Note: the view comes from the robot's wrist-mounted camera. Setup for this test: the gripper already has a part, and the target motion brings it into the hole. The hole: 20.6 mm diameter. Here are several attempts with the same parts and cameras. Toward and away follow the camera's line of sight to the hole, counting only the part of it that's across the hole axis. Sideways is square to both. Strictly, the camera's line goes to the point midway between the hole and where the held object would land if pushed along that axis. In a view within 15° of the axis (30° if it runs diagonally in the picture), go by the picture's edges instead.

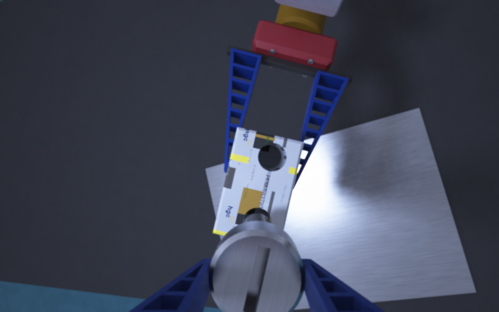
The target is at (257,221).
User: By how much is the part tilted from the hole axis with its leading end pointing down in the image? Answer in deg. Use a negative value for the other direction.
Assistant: 0
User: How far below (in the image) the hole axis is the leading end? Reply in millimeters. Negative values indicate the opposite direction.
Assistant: 0
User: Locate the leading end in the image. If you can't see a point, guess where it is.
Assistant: (257,227)

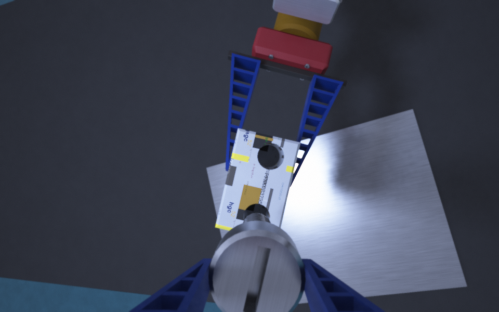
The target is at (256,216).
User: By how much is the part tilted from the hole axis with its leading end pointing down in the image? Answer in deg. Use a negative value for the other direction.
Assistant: 0
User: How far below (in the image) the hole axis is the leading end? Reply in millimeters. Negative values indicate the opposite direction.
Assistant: 0
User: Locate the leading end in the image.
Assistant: (256,227)

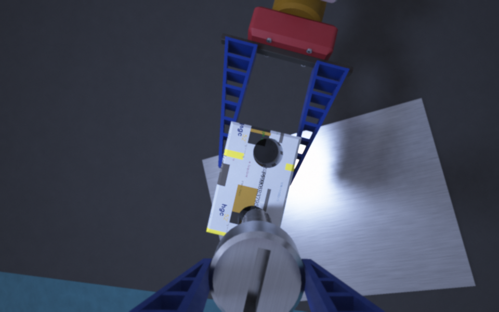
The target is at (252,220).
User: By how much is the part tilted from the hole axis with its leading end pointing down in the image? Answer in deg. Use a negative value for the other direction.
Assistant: 0
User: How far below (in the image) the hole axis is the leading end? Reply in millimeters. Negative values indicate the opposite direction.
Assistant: -1
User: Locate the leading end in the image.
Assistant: (256,223)

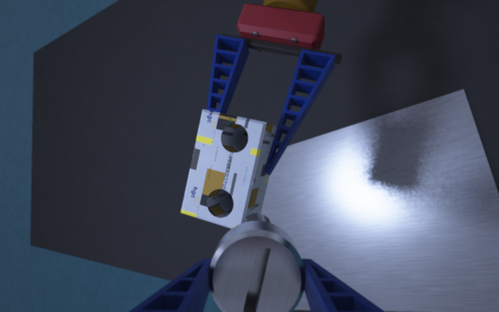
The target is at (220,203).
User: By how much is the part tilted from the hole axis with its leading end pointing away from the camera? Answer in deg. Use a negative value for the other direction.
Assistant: 13
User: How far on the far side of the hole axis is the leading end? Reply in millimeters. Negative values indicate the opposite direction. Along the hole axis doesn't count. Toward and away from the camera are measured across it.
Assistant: -19
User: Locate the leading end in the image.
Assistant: (256,227)

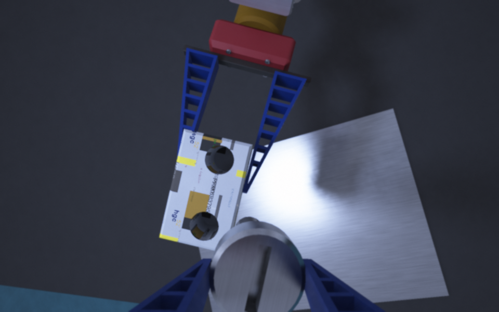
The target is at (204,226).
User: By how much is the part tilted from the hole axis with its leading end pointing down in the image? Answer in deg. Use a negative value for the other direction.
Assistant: 2
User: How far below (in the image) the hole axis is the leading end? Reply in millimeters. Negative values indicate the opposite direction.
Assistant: 0
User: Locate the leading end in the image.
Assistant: (248,231)

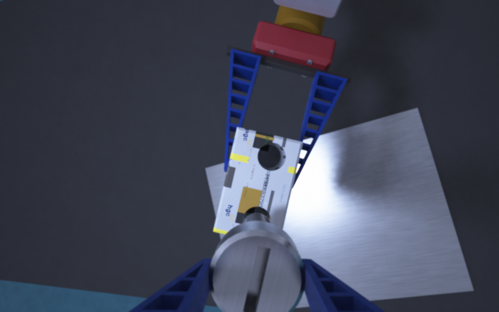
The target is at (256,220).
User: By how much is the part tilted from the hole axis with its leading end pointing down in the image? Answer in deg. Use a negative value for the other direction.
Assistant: 0
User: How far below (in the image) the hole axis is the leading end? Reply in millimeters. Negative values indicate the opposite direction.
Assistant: 0
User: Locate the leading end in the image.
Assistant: (256,227)

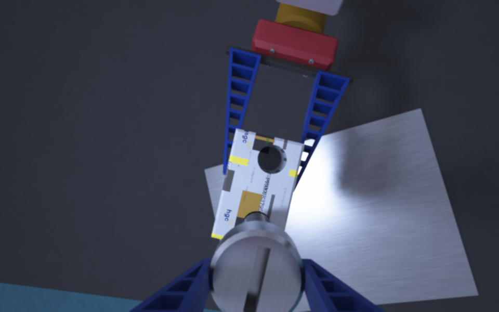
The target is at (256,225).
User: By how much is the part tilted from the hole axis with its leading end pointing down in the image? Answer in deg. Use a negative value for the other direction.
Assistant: 0
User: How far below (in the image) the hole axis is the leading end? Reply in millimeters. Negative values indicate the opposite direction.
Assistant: -2
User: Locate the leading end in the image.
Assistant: (256,227)

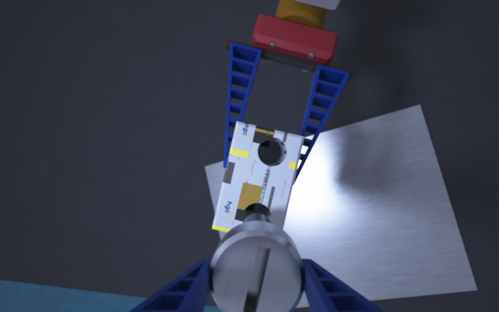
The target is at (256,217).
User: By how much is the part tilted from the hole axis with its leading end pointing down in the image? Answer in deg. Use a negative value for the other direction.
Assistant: 0
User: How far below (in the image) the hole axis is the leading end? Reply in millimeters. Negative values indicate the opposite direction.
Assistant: 3
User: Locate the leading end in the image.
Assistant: (256,227)
